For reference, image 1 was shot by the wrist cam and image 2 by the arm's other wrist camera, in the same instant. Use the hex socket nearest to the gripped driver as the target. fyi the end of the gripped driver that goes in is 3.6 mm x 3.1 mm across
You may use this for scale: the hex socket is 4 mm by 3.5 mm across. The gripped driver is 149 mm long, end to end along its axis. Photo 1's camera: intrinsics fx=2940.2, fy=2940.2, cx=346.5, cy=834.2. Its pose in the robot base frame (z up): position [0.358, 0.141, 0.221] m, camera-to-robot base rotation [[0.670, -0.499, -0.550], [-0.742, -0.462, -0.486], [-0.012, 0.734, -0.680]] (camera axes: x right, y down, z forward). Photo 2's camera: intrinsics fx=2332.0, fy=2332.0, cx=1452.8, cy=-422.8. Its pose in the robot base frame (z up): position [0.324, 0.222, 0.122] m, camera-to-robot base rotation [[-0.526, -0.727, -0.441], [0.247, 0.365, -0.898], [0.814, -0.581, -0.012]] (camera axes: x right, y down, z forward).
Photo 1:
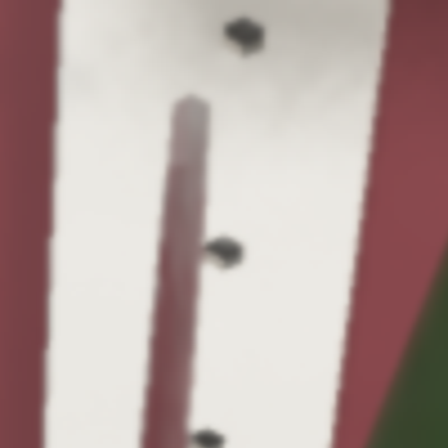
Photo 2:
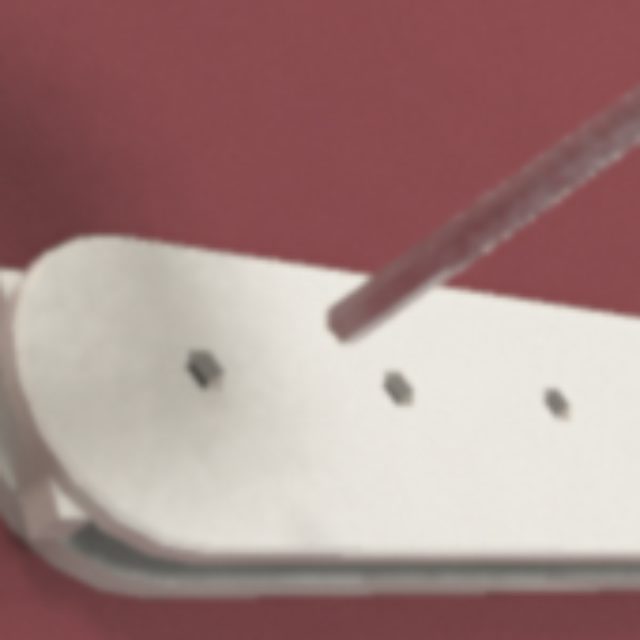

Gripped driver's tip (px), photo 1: (192, 111)
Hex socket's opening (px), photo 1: (243, 37)
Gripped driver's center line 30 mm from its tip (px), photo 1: (172, 342)
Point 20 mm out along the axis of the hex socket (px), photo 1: (234, 177)
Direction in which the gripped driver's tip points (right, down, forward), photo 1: [0.01, -0.73, 0.68]
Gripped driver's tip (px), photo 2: (339, 327)
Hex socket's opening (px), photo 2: (205, 369)
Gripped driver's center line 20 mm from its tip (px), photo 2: (551, 176)
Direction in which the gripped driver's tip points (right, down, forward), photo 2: [-0.81, 0.58, 0.01]
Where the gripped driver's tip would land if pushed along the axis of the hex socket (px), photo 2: (219, 413)
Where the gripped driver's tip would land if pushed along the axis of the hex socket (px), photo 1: (198, 34)

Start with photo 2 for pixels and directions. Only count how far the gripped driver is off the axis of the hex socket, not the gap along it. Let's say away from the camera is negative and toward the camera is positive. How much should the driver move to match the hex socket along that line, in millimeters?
-1.7 mm

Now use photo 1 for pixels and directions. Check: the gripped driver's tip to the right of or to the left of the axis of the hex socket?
Left
